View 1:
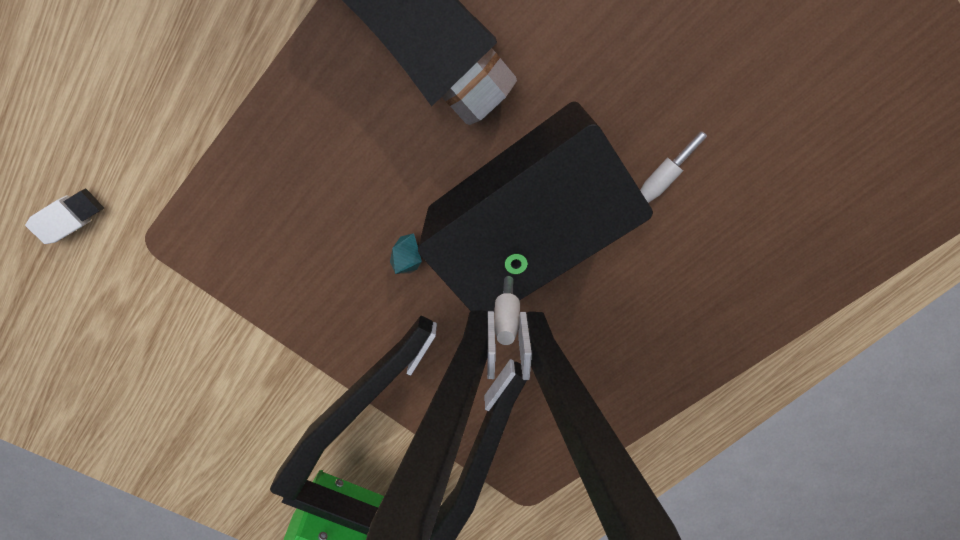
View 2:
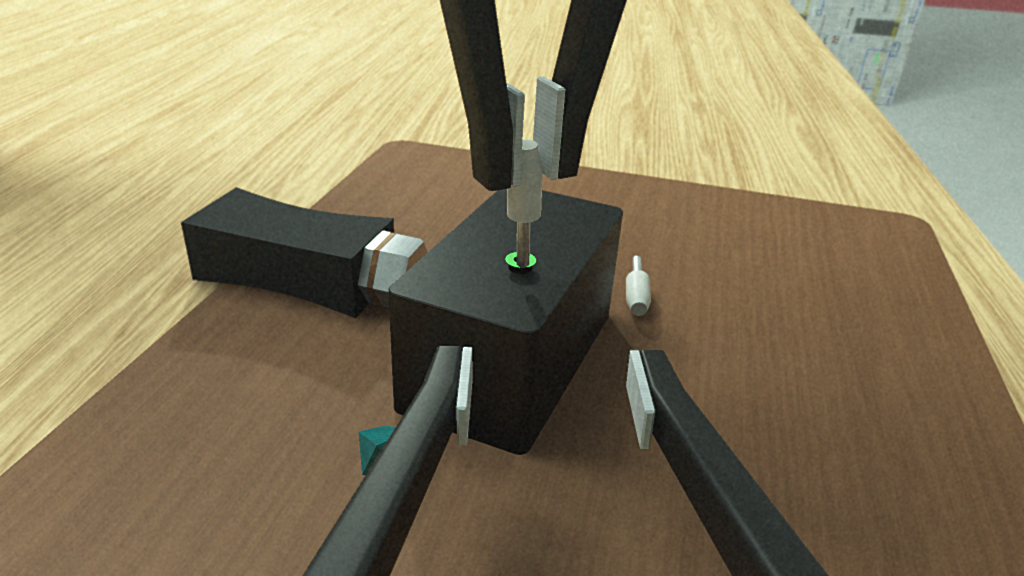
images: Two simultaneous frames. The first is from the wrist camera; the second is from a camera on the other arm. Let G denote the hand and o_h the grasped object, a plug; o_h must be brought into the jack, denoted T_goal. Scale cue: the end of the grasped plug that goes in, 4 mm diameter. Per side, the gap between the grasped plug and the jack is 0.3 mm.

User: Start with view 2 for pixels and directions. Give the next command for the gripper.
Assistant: Swing the plug's rear end 5° away from the camera, pivoting on its tip. Move the plug 0.7 mm left and 6.9 mm away from the camera. Then slide it straight in.
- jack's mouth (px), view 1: [516, 264]
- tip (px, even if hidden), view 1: [508, 279]
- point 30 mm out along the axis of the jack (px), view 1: [520, 301]
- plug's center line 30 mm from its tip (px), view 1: [506, 321]
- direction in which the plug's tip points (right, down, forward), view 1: [0.07, -0.52, 0.85]
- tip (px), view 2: [522, 265]
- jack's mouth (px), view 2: [520, 259]
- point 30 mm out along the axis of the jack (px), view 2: [526, 169]
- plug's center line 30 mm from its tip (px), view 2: [524, 176]
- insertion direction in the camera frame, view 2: [-0.05, 0.85, 0.53]
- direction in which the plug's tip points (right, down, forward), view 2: [-0.01, 0.80, 0.60]
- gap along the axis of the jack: 2.1 mm
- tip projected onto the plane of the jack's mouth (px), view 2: [522, 271]
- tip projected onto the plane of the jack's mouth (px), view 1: [508, 276]
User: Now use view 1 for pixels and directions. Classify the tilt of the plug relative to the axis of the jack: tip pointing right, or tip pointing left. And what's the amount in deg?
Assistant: right, 4°
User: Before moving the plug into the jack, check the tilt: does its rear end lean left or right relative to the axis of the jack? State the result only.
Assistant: left
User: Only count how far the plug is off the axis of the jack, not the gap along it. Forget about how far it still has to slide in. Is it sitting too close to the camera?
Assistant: No
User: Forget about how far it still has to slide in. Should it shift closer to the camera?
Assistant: Yes
